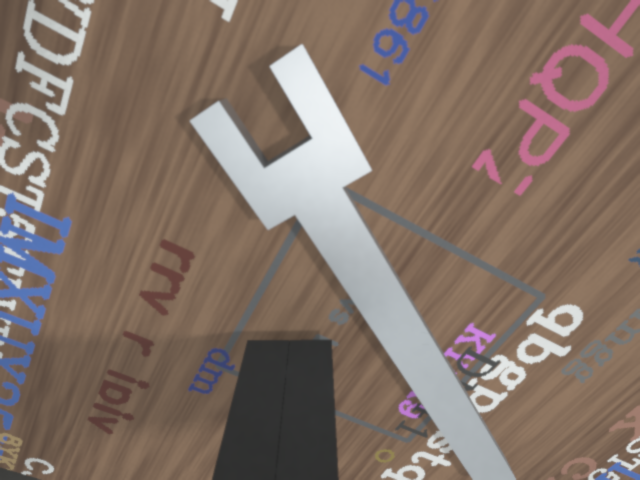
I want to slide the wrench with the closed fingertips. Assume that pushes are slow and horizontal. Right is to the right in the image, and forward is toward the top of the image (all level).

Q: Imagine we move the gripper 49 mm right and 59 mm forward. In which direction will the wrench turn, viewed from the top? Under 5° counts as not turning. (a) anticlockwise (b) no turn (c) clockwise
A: c
